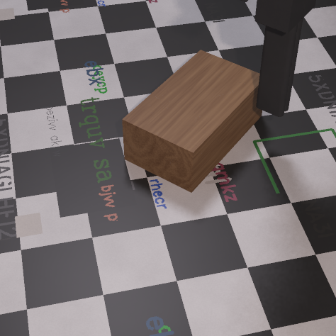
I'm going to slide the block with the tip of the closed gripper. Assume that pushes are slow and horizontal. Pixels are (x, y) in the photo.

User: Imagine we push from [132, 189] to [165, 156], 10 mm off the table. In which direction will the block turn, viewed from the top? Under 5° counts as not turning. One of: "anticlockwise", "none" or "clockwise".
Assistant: none
